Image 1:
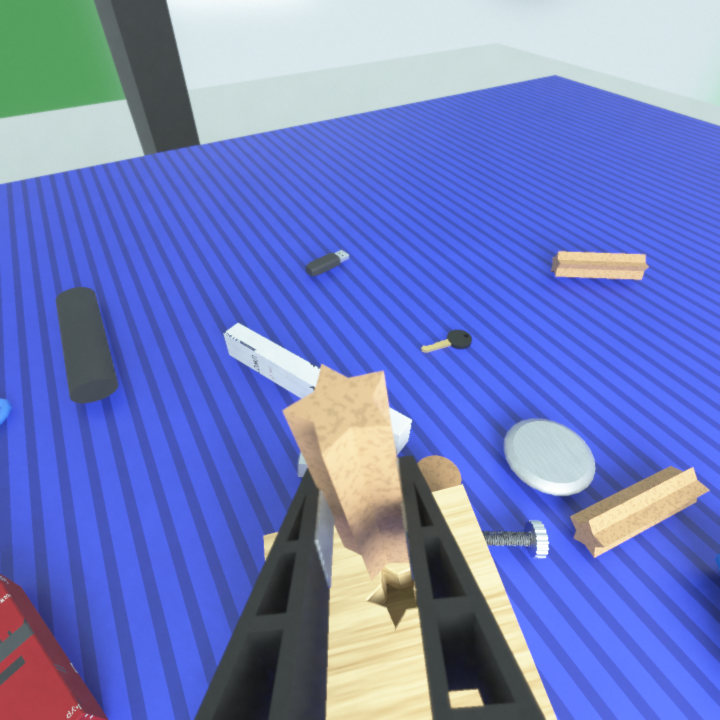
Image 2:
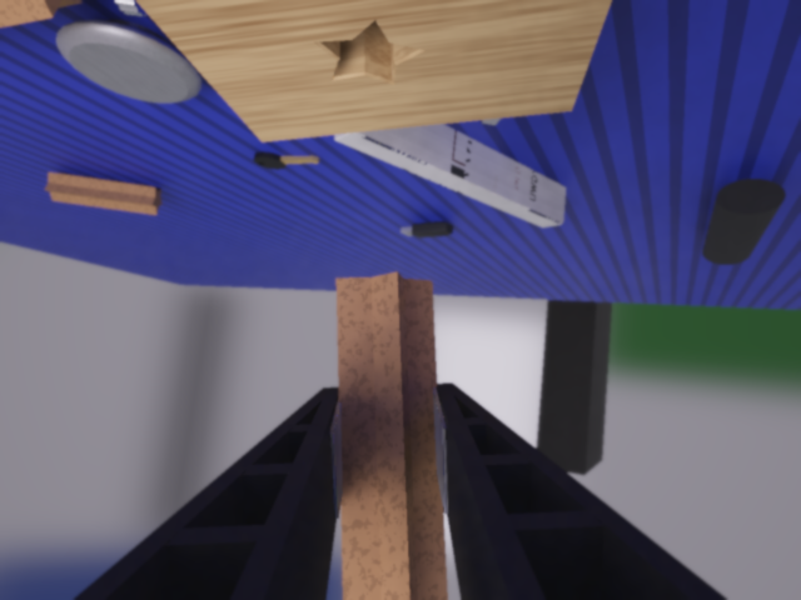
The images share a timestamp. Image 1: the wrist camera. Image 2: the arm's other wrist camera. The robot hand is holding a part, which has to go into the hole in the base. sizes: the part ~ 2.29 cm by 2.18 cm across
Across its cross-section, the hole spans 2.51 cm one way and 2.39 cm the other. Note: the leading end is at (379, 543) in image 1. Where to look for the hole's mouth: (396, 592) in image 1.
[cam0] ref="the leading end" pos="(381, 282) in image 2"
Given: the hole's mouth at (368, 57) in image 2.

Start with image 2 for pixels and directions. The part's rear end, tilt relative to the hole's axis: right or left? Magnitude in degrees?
0°
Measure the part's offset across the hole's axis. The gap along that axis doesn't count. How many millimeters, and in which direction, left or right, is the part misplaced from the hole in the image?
1.3 mm, right
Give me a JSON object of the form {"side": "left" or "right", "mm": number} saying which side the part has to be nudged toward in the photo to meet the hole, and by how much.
{"side": "left", "mm": 1.3}
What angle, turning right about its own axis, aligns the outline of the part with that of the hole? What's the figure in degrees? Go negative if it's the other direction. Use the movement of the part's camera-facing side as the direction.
-8
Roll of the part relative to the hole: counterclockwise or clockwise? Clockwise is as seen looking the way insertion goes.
clockwise
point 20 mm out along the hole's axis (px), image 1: (393, 577)
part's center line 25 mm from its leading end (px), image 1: (370, 512)
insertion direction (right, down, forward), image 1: [0.15, 0.67, 0.73]
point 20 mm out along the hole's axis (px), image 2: (370, 132)
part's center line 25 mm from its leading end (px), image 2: (384, 390)
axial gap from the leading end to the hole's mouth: 57.4 mm
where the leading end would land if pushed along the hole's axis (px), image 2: (373, 57)
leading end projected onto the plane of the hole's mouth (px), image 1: (393, 592)
